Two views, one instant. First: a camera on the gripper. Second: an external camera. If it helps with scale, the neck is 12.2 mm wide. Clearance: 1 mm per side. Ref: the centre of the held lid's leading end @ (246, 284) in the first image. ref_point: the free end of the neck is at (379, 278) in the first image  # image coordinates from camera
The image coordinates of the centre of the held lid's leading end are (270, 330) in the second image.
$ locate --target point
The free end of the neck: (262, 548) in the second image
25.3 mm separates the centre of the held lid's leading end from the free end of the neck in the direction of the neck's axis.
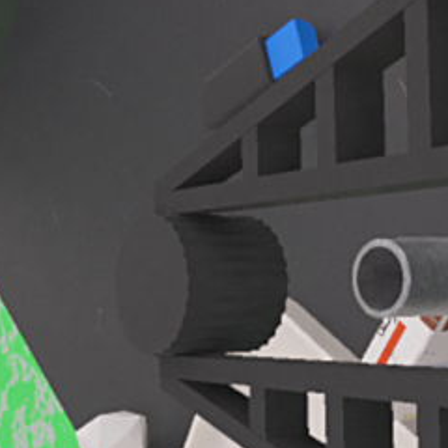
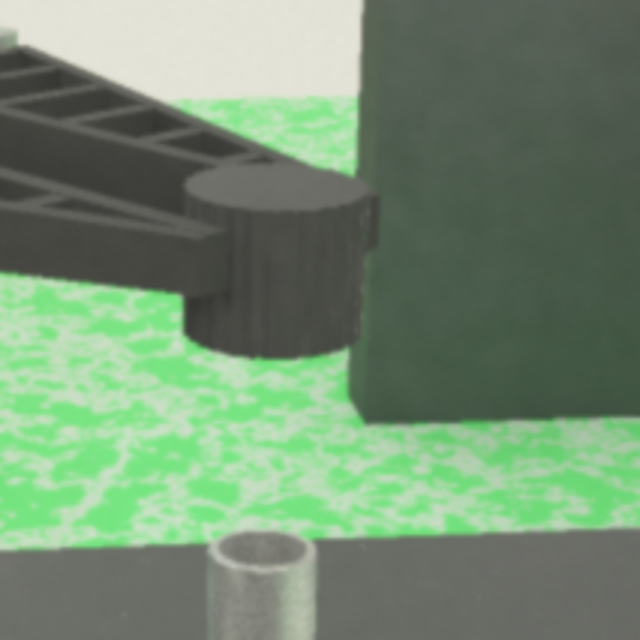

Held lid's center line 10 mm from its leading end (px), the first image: (186, 284)
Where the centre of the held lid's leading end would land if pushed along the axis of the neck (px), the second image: (265, 548)
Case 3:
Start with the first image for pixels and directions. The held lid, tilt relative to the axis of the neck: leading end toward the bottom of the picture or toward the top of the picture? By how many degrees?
1° down
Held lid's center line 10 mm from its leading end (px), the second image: (274, 240)
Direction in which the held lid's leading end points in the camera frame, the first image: [0.88, 0.00, 0.48]
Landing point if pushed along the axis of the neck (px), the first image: (378, 280)
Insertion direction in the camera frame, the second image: [0.01, 0.93, 0.36]
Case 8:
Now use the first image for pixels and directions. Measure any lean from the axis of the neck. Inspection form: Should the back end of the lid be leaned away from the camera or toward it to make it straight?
The back end should be leaned 2° toward the camera.
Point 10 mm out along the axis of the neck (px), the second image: (264, 464)
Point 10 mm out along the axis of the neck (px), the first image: (329, 280)
